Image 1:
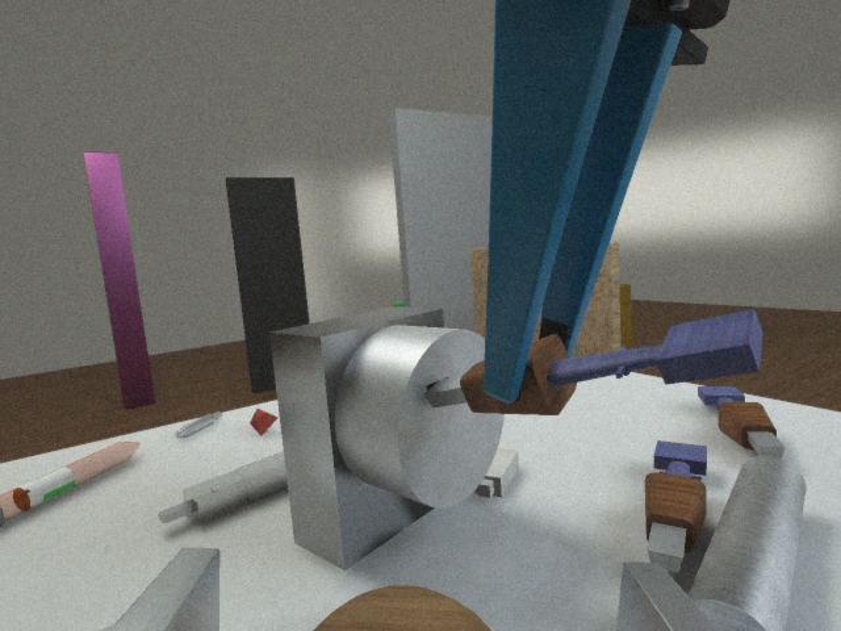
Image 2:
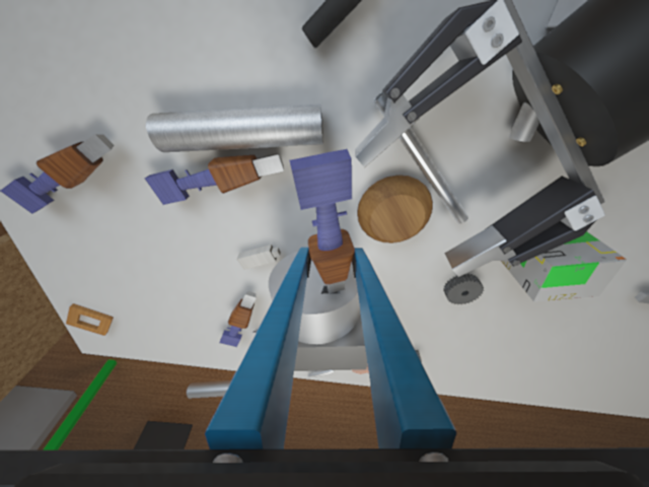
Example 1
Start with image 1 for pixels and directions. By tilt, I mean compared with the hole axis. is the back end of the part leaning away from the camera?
no

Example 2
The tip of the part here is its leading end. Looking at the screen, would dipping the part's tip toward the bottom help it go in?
No

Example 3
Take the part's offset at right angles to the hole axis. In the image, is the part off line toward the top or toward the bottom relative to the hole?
Toward the bottom

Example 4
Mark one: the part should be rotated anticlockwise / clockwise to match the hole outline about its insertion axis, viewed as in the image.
clockwise

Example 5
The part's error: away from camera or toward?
Toward the camera.

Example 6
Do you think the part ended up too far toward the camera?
Yes
